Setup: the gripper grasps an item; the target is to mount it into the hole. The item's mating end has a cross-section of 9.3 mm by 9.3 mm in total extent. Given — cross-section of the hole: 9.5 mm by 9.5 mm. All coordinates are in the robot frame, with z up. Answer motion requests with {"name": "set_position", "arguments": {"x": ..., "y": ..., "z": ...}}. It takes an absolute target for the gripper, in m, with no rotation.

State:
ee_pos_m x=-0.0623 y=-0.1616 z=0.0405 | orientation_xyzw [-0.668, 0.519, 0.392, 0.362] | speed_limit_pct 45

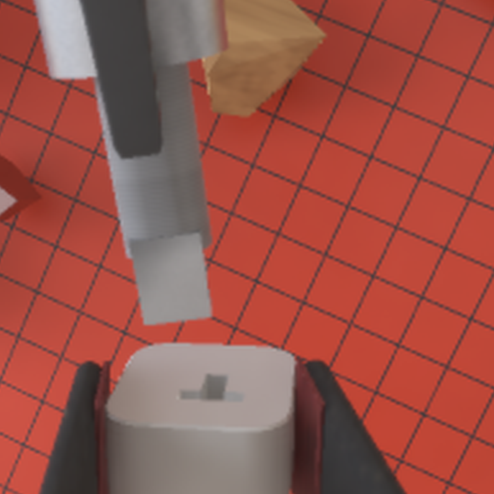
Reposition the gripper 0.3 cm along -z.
{"name": "set_position", "arguments": {"x": -0.0623, "y": -0.1616, "z": 0.0375}}
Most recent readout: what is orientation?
[-0.668, 0.519, 0.392, 0.362]
